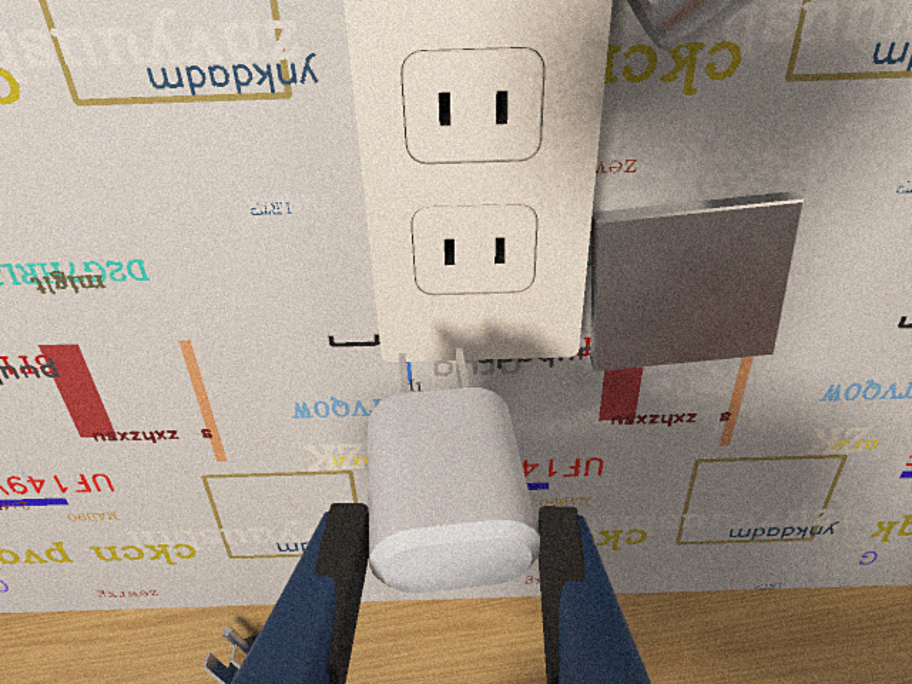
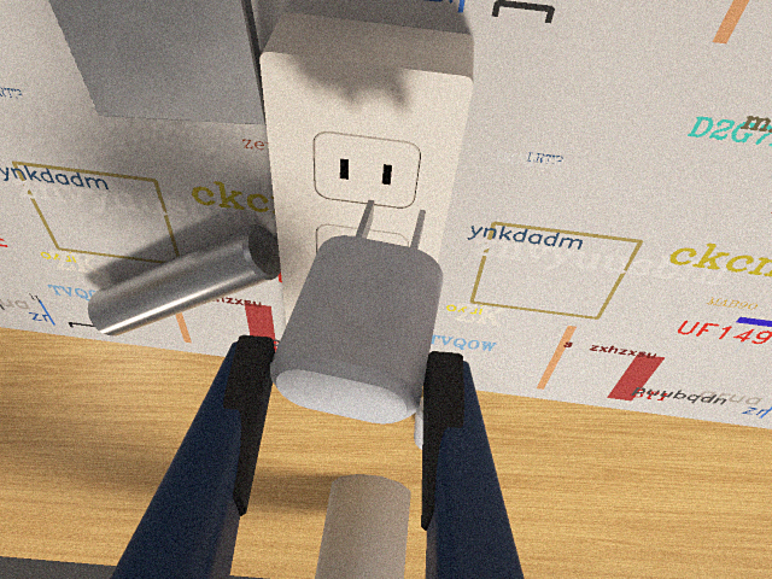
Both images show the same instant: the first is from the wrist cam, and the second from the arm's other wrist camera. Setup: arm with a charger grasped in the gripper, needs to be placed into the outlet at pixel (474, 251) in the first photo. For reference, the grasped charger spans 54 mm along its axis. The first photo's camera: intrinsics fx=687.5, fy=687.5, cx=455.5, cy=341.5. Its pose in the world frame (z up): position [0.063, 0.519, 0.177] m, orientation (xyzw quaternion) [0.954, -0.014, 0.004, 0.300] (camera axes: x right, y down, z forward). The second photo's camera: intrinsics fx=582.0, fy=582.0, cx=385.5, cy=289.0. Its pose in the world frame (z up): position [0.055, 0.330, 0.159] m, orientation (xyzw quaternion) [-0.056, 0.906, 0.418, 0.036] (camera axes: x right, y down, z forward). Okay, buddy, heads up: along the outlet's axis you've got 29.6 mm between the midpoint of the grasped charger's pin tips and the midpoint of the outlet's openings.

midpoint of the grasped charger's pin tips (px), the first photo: (431, 360)
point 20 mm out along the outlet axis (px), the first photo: (478, 292)
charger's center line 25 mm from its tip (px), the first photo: (441, 439)
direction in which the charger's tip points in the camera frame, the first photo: [-0.11, -0.60, 0.79]
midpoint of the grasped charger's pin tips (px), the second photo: (396, 214)
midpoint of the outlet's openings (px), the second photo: (365, 171)
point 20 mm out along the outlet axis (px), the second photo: (355, 217)
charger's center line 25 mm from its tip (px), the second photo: (374, 285)
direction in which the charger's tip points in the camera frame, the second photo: [0.20, -0.71, 0.68]
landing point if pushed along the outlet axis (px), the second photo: (406, 143)
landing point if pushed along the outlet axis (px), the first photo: (432, 293)

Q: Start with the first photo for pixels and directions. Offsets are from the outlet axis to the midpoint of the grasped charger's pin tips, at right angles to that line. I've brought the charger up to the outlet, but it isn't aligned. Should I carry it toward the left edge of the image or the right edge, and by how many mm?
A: The right edge, 11 mm

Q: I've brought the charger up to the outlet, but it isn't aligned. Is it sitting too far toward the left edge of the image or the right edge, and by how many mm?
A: The left edge, 11 mm

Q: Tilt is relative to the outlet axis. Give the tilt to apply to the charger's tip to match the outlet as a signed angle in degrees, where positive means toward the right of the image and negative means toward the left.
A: +5°

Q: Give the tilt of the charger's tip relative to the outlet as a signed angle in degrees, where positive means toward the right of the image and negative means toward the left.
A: -5°

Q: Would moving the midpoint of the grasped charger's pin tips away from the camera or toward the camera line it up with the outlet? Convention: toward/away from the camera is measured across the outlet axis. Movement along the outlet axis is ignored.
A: toward

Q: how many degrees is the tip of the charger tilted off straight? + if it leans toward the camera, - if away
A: +2°

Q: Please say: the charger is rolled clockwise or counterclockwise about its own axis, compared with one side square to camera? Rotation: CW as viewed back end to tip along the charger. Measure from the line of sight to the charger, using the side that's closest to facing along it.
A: clockwise

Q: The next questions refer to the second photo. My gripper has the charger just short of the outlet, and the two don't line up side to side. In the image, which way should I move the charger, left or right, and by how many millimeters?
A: Left, 10 mm
